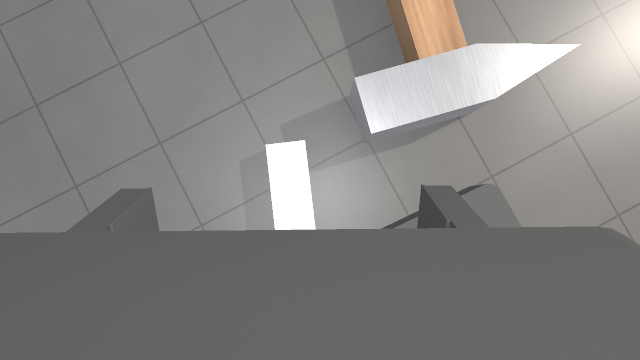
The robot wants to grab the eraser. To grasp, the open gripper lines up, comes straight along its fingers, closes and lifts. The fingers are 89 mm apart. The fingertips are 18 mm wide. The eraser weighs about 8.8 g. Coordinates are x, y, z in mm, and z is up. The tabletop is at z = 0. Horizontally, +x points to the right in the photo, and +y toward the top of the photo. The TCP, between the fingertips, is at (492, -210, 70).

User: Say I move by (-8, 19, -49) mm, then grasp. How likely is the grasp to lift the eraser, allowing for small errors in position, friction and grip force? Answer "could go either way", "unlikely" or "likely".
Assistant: unlikely

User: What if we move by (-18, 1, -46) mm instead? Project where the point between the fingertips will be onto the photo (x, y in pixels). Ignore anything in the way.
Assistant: (257, 208)
